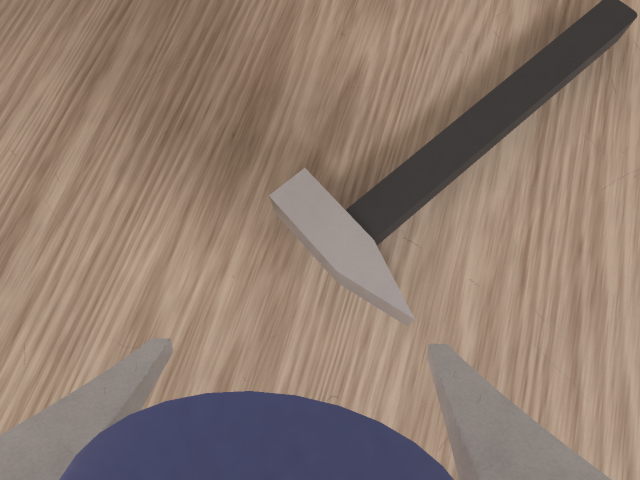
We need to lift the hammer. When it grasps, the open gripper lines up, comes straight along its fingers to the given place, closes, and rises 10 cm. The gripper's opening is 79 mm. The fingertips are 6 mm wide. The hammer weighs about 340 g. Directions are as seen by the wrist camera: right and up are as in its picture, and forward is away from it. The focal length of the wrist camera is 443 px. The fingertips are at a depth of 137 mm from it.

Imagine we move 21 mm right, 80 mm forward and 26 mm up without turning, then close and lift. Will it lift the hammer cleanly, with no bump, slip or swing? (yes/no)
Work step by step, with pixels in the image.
Open fingertips: (269, 253) and (431, 255)
Their height above the table: 13 mm
Way in: clear.
The fingers overlap it by 15 mm from their tips.
Width at the pads: 35 mm
Once gripped, the pads press on it about 10° from head-on.
Weight: about 340 g
Center of mass: (357, 223)
The pads can hold that.
Answer: yes

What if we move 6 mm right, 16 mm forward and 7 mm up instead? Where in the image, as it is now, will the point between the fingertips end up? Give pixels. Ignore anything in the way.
(317, 316)

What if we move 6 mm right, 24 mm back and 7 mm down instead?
(316, 398)
